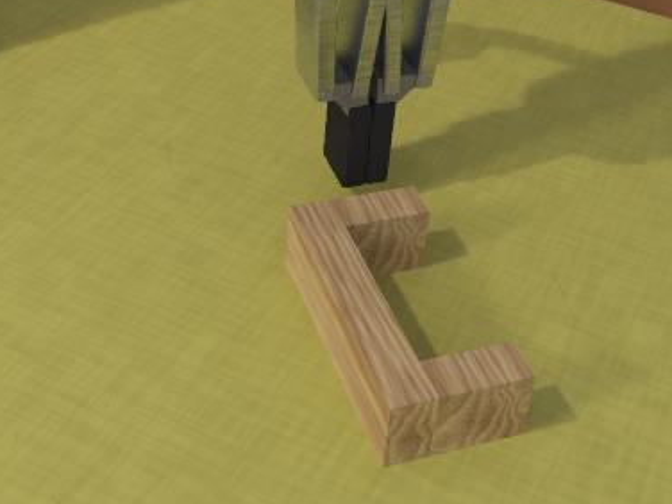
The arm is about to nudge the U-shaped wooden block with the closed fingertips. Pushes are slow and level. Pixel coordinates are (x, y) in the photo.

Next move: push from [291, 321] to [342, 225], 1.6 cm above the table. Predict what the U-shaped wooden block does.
It slides, and turns clockwise by about 20° (seen from above).
